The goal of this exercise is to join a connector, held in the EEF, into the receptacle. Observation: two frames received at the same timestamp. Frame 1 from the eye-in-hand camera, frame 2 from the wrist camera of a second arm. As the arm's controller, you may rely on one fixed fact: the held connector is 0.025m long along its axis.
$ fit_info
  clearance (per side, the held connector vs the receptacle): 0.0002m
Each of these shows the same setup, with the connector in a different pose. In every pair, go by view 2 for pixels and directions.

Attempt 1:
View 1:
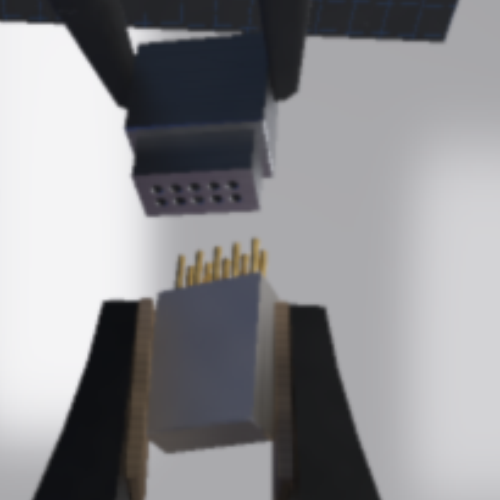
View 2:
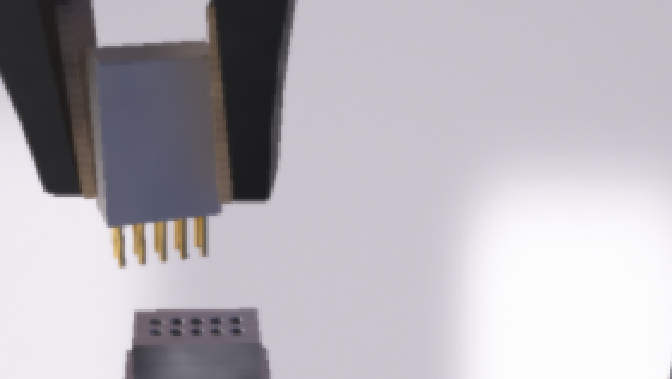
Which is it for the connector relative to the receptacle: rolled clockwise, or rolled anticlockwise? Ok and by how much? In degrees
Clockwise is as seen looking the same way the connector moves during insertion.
15° anticlockwise
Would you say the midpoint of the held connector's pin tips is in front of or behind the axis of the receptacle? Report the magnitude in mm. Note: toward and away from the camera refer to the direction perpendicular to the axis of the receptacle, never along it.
0.2 mm in front

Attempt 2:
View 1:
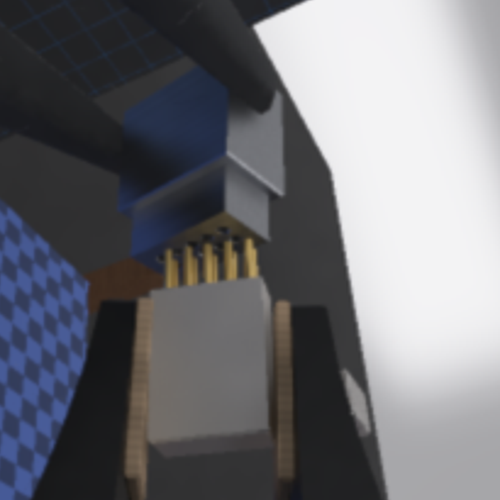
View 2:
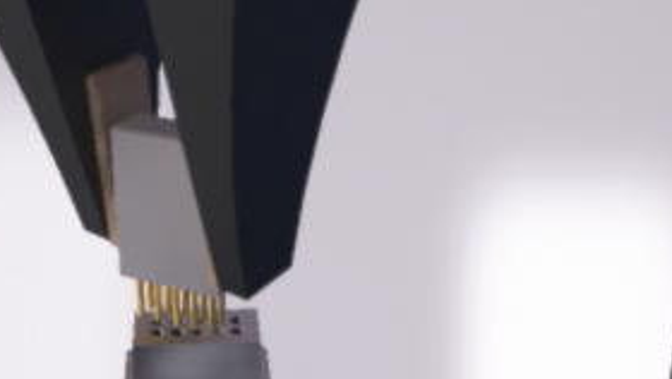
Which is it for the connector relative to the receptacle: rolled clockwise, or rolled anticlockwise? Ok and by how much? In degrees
27° clockwise

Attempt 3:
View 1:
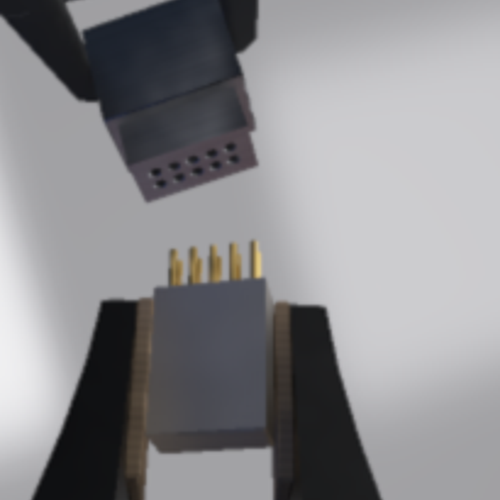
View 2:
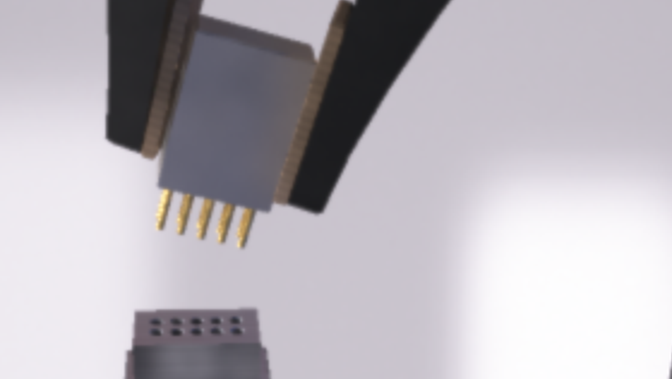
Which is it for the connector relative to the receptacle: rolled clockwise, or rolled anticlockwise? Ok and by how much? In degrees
1° anticlockwise
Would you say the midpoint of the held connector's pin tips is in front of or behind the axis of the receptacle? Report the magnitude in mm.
1.4 mm behind
